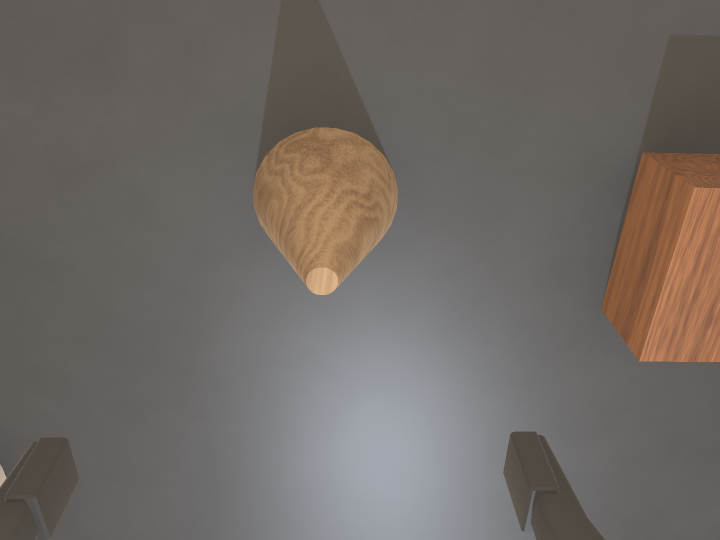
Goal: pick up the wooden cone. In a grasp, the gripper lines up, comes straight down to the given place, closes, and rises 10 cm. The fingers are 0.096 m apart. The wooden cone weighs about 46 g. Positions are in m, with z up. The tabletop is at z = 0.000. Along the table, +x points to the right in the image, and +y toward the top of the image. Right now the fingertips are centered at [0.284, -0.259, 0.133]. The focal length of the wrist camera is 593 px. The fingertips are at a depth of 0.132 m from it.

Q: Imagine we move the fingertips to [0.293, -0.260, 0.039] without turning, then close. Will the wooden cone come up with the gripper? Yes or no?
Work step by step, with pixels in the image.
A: Open fingertips: [199, 262] and [464, 262]
Their height above the table: 0.039 m
Way in: clear.
The fingers overlap it by 0.030 m from their tips.
Width at the pads: 0.030 m
Once gripped, the pads press on it about 25° from head-on.
Weight: about 46 g
Center of mass: [324, 218], 0.008 m horizontally from the middle of where it's gripped
The pads can hold that.
Answer: Yes

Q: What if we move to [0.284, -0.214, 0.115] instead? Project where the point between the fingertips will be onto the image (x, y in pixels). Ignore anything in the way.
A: [287, 237]

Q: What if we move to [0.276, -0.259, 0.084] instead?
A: [273, 332]

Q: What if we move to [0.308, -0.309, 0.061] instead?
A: [376, 406]

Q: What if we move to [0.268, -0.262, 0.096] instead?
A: [244, 364]
